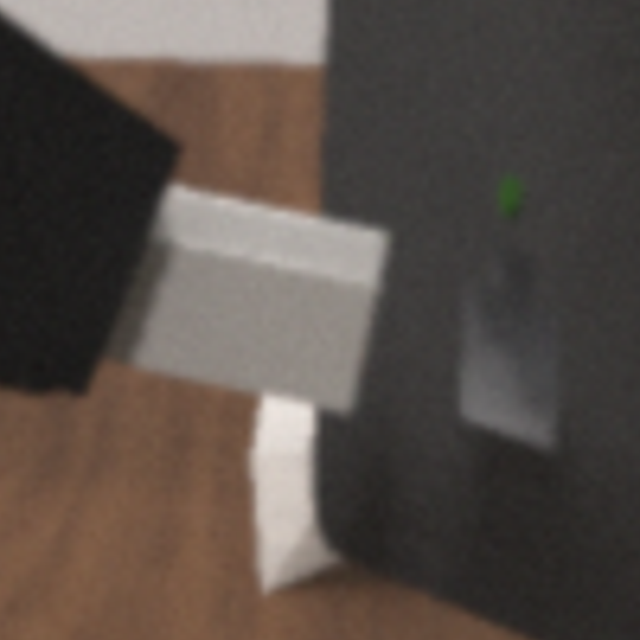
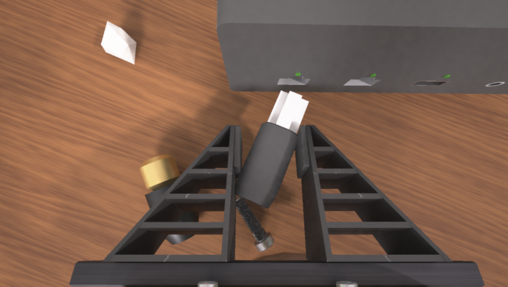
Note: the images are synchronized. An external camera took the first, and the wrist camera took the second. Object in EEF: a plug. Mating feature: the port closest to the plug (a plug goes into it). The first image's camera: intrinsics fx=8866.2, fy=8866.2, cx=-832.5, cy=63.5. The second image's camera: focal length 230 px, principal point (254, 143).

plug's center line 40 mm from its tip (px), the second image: (254, 192)
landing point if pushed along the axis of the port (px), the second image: (293, 80)
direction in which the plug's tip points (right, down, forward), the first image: [0.97, 0.21, -0.14]
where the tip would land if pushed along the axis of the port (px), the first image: (507, 340)
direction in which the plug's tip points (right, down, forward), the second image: [0.39, -0.88, 0.26]
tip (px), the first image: (367, 342)
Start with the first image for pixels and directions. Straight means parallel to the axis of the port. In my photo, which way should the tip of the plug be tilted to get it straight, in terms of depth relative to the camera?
Away from the camera
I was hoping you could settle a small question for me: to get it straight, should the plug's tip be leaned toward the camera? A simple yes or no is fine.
No
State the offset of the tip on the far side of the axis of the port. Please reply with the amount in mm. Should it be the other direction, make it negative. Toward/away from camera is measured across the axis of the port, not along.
0.1
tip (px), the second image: (293, 99)
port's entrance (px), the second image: (293, 81)
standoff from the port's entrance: 7.7 mm
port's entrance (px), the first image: (509, 363)
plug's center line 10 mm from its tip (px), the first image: (175, 300)
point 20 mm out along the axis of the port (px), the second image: (293, 130)
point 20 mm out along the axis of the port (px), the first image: (141, 370)
